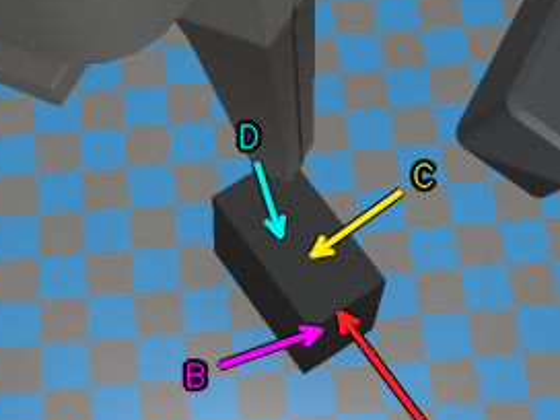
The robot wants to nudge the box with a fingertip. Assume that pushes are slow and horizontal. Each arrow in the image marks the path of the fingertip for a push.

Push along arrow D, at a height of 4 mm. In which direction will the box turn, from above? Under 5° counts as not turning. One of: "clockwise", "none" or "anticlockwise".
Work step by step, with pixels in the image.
The push goes from [257, 164] to [279, 235].
In the image, it goes mostly down.
The center of mass is at [295, 265]. Projected to the push's height, it's at [292, 286].
The push's line passes through the center of mass.
Pushing down, through the center of mass, slides it with almost no turn.
Answer: none
